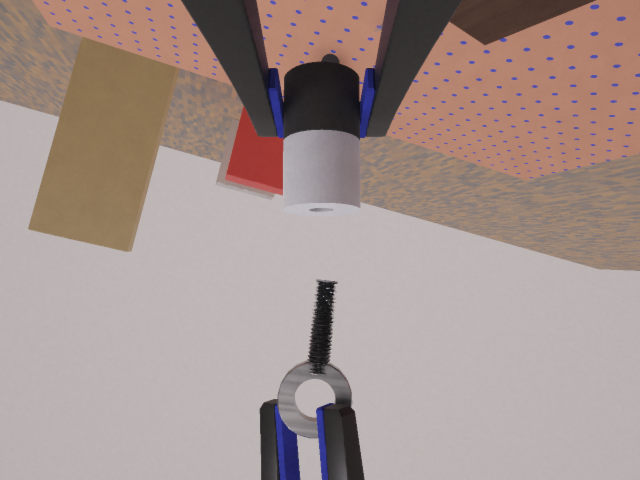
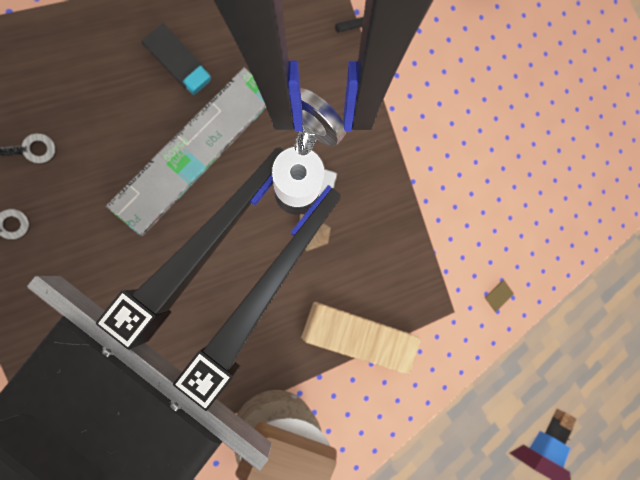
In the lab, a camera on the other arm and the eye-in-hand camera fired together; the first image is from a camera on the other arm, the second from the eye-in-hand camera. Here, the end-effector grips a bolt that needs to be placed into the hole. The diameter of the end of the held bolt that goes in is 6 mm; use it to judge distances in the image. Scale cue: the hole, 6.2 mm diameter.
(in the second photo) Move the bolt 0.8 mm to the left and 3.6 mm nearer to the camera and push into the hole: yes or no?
No. Swing the bolt's rear end 5° to the left and 3° further from the camera, pivoting on its leading end. Then make that move, and guide it straight in.
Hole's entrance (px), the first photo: (321, 210)
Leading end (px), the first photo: (326, 280)
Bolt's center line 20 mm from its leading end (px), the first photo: (318, 360)
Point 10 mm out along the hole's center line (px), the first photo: (321, 250)
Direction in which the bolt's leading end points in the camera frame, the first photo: [0.10, -0.99, 0.09]
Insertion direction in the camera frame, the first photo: [0.00, -0.99, 0.10]
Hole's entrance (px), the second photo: (298, 171)
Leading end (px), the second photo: (302, 147)
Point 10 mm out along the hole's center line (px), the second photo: (299, 164)
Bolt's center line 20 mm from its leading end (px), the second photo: (311, 128)
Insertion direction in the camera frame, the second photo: [-0.07, 0.12, 0.99]
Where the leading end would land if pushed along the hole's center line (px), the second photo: (301, 162)
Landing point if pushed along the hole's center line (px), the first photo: (326, 212)
